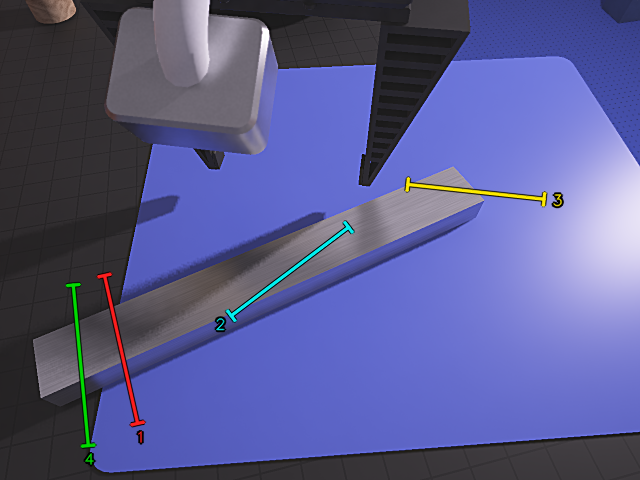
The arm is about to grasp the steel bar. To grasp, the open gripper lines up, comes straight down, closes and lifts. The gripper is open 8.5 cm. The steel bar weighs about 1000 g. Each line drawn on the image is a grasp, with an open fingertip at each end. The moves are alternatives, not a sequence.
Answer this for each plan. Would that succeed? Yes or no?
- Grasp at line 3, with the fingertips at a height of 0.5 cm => No
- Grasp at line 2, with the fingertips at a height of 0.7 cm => No
